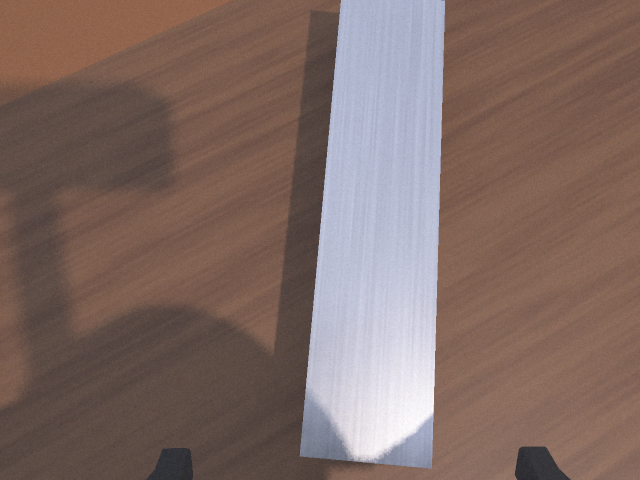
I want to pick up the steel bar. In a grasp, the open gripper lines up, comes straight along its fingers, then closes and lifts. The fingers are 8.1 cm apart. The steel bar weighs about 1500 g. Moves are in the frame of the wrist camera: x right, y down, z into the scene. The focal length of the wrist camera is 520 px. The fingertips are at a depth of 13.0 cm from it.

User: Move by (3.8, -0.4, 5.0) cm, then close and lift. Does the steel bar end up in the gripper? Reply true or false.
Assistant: false
